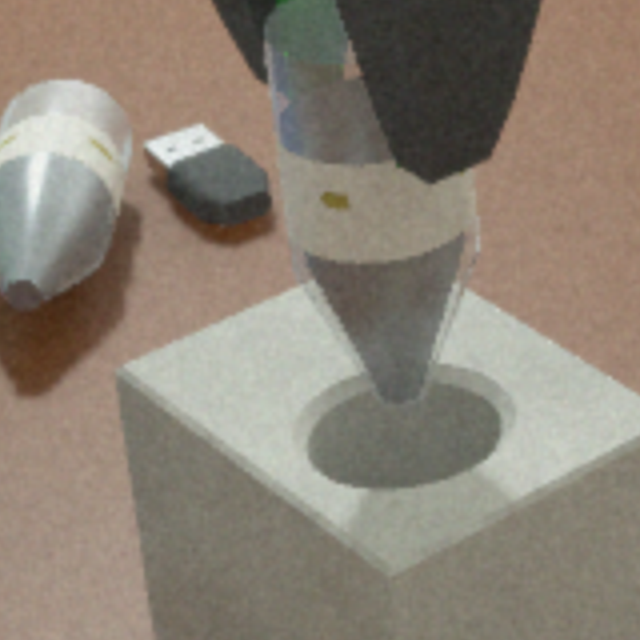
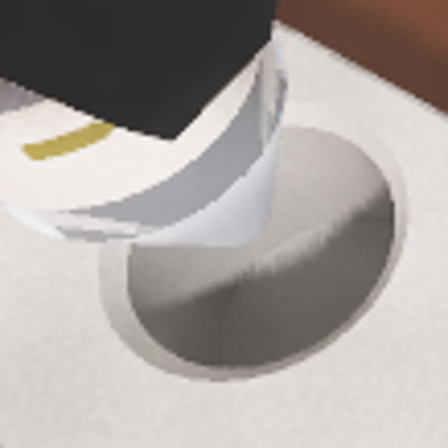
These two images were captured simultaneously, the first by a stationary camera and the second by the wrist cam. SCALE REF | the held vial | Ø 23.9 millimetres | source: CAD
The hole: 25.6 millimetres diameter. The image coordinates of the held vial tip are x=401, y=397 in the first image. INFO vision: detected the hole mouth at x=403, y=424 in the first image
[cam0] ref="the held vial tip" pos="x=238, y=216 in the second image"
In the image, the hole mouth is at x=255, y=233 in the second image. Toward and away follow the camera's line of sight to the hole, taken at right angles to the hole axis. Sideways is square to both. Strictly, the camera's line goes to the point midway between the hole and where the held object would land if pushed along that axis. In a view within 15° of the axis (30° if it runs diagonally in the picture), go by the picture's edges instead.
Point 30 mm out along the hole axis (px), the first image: x=381, y=223
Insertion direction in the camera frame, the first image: [0.04, 0.92, 0.39]
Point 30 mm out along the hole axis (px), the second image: x=112, y=76
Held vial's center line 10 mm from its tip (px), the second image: x=194, y=169
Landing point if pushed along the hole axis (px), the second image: x=253, y=234
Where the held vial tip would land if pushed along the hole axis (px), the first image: x=404, y=423
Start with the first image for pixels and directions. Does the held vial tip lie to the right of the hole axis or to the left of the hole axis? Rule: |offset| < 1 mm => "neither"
neither
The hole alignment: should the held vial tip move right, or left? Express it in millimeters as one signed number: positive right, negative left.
-0.1
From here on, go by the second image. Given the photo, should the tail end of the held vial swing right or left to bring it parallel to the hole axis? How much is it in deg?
0°
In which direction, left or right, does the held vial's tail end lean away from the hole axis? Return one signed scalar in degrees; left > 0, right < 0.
0
